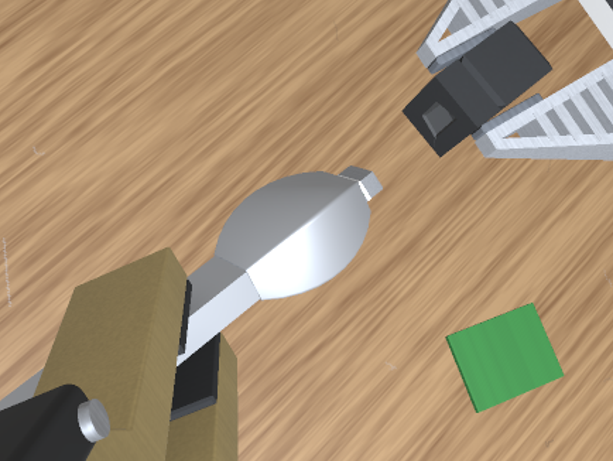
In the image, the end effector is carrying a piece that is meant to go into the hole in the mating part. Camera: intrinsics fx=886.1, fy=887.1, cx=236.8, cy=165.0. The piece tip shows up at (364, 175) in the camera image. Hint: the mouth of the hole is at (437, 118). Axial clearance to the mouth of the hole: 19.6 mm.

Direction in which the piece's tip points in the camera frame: [0.75, -0.55, 0.36]
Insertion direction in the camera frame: [0.78, -0.55, 0.30]
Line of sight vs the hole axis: 60 degrees
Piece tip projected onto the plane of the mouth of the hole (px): (431, 125)
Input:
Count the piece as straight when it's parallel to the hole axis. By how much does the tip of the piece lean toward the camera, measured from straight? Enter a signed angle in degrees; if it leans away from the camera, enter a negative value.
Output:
-3°
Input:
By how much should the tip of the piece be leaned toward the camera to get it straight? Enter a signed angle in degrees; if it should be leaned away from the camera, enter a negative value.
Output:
3°
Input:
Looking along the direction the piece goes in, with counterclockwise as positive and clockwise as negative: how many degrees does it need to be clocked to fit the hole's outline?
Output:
35°
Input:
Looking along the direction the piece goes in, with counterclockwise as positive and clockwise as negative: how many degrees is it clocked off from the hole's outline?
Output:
-35°
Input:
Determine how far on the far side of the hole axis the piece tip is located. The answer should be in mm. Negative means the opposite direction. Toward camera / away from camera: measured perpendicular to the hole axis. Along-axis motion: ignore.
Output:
+3.5
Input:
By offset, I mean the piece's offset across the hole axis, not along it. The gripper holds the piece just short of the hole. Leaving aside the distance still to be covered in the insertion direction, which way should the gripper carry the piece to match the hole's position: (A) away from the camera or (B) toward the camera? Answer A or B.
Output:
B
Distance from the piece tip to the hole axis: 3.5 mm
